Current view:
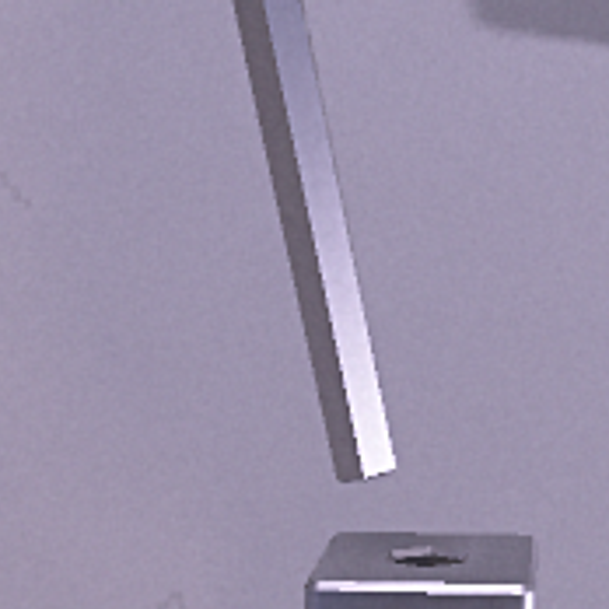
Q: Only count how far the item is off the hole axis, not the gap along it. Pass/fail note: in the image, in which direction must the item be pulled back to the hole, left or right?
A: Right
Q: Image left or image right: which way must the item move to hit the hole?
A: Image right
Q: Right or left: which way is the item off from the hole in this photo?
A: It's off to the left.
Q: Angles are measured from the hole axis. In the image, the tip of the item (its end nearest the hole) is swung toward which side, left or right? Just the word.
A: right
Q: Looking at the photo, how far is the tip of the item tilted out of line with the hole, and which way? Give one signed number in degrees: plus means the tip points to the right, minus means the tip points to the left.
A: 12°
